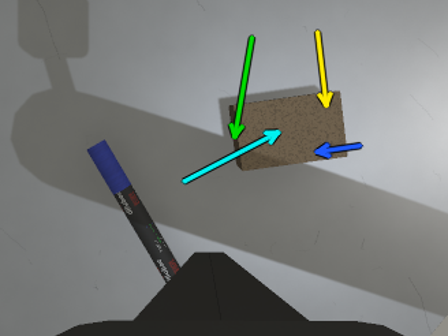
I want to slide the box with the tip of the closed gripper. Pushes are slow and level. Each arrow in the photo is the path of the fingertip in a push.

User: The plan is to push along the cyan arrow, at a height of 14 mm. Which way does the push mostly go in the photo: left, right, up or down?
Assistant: right

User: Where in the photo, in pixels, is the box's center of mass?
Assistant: (285, 129)

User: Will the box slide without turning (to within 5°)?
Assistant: Yes.
